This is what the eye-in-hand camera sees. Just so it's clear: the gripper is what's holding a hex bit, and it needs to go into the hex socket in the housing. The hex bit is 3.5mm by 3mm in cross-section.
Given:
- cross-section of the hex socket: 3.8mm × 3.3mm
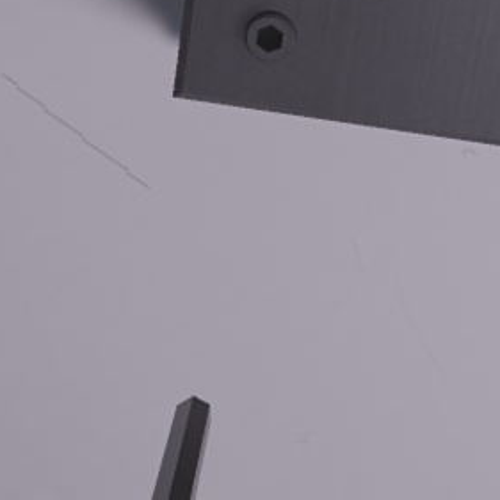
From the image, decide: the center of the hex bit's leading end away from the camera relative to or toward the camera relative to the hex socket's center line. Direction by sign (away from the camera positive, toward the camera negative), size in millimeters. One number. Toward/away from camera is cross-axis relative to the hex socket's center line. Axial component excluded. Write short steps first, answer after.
Tip at (193, 413), hex socket at (269, 38)
Gap along the axis ≈ 57.7 mm
Pushed straight in, it lands at (249, 166)
Its miss has a component of 129.1 px away from the camera
Scale that way ≈ 7.41 px/mm
Offset = 129.1 / 7.41 = 17.4 mm
Answer: 17.4
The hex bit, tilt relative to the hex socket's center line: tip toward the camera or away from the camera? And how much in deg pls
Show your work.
Tip at (193, 413)
10 mm back along its center line: (183, 457)
If it were straight, that would be at (179, 478)
The difference has a component of 20.3 px toward the camera
At about 10.38 px/mm, that's 20.3 / 10.38 = 2.0 mm
Its tail end leans asin(2.0 / 10) = 12° that way, so its tip points away from the camera
Answer: 12 degrees away
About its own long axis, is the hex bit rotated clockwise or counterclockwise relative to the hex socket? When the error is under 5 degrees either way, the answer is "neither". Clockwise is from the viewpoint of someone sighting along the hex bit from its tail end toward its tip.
counterclockwise
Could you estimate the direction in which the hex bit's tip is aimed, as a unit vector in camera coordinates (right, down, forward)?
[-0.06, -0.08, 0.99]
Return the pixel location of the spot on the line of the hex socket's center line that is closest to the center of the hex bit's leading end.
(221, 239)
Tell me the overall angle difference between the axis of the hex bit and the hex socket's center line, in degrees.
11
